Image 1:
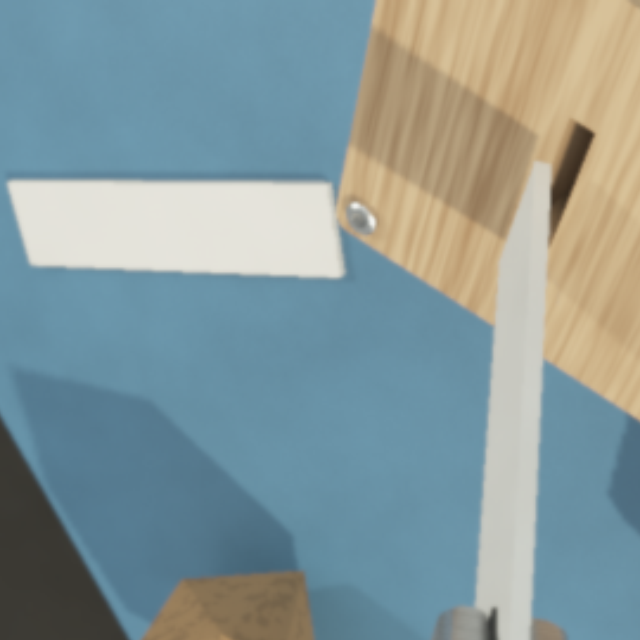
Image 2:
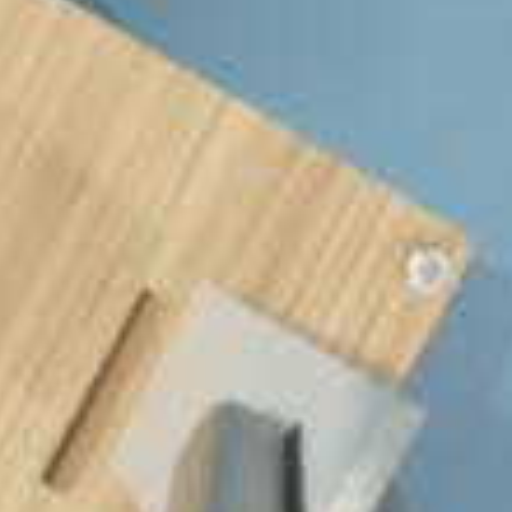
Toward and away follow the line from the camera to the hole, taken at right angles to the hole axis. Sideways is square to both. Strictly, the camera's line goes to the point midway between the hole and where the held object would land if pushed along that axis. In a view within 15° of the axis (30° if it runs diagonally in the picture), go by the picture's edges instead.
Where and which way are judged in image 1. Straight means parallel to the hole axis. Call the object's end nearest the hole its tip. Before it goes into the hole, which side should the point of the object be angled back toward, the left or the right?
It should be angled back toward the right.
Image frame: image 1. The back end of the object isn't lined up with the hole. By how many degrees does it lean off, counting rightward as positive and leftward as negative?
+27°
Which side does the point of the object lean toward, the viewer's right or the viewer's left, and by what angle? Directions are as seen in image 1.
The viewer's left, 27°
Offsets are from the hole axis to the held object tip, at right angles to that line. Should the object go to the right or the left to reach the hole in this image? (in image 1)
The right
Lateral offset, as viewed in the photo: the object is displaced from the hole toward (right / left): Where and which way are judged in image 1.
Left
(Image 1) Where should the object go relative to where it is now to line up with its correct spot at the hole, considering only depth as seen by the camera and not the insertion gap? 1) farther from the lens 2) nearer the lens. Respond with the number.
2
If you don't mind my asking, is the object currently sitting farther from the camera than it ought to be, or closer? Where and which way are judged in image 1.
farther
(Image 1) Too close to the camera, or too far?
Too far.
